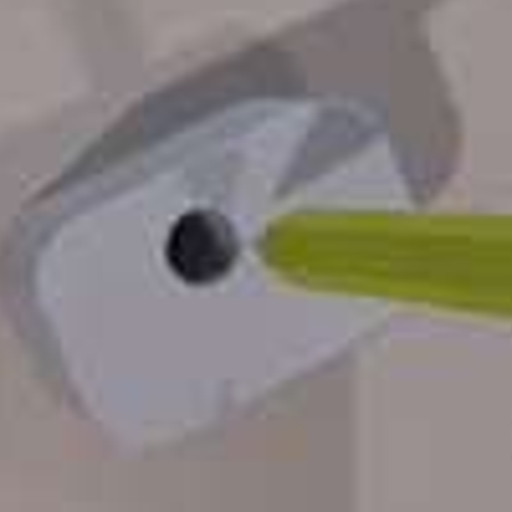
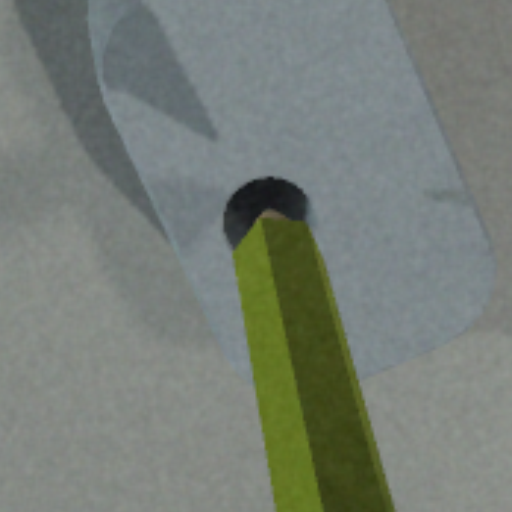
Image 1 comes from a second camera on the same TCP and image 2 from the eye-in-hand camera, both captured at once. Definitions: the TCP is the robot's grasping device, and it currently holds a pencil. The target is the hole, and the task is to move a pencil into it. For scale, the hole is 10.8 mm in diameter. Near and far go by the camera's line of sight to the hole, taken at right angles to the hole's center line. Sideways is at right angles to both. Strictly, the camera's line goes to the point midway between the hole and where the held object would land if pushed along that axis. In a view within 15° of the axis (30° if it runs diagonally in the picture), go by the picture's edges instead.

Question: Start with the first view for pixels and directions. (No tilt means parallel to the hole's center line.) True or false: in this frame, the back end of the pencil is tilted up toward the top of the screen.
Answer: True
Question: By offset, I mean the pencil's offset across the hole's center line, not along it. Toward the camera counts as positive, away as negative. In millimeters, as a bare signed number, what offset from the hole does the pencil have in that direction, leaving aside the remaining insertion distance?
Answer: -3.8
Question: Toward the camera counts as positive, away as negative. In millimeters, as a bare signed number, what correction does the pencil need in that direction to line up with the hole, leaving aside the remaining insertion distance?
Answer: 3.8
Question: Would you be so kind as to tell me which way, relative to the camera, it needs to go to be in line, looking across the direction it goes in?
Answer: Toward the camera
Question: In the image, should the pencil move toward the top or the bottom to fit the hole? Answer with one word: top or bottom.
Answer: bottom
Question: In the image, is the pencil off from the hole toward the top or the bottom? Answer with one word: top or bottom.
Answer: top
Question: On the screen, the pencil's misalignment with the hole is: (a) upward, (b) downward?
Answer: (a) upward
